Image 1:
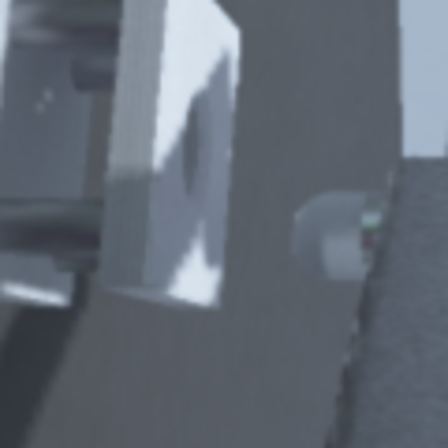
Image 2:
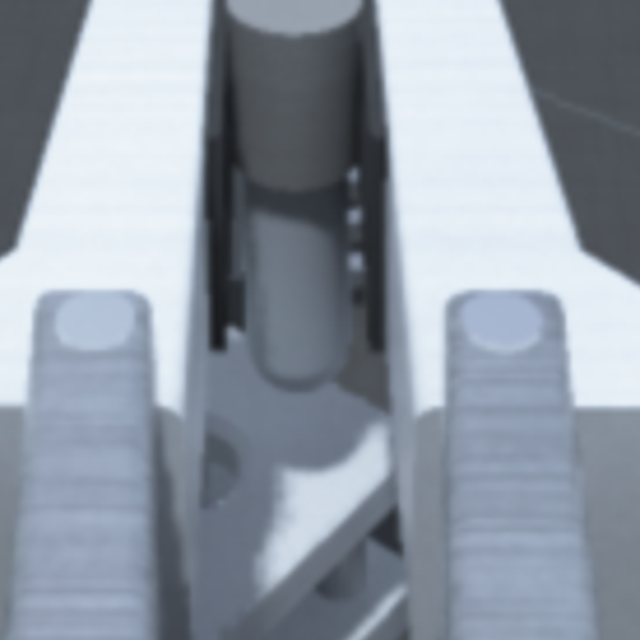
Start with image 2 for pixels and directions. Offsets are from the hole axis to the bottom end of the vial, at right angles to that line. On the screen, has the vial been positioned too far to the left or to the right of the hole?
It has been positioned too far to the right.
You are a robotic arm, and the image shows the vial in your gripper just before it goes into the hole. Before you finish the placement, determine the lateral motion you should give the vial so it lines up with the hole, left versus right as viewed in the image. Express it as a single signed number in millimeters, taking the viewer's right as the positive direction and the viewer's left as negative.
-9.7 mm
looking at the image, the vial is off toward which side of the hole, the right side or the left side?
the right side
